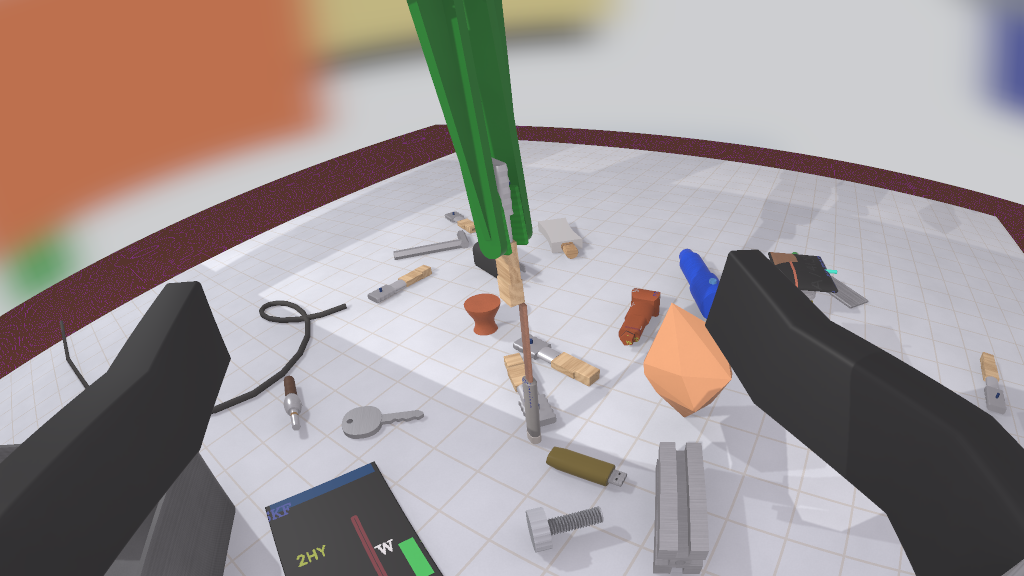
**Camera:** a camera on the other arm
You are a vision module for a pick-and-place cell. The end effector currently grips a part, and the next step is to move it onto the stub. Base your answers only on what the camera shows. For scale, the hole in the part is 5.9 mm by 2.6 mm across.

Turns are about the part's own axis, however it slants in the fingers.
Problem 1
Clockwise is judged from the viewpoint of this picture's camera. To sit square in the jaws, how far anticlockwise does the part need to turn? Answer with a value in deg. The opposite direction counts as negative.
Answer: +28
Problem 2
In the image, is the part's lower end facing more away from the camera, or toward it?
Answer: Away
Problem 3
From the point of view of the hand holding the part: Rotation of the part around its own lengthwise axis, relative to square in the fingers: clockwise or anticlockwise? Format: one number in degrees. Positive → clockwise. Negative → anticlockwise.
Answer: +28
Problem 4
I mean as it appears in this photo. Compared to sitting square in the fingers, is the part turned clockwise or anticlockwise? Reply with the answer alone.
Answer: Clockwise
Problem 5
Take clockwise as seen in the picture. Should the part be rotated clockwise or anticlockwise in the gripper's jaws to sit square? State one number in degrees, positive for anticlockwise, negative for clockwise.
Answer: +28
